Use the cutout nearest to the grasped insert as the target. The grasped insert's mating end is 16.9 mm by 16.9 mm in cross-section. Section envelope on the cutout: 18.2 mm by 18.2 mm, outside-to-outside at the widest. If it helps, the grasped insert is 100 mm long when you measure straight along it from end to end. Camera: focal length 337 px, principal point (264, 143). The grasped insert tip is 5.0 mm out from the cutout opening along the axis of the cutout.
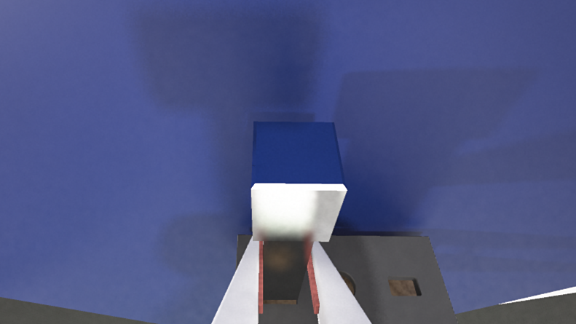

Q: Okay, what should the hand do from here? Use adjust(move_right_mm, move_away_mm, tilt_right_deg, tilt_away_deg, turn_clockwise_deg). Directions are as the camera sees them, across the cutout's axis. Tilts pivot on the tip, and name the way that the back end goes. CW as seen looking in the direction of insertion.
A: adjust(-0.3, 0.2, 0, 0, 0)
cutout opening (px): (278, 284)
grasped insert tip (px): (279, 281)
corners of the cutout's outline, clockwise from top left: (260, 266), (295, 267), (297, 304), (260, 303)
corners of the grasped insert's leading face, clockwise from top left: (262, 264), (295, 264), (297, 300), (262, 299)
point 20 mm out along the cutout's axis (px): (280, 269)
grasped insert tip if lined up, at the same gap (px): (278, 281)
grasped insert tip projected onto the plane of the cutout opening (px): (279, 285)
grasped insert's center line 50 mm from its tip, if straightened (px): (285, 235)
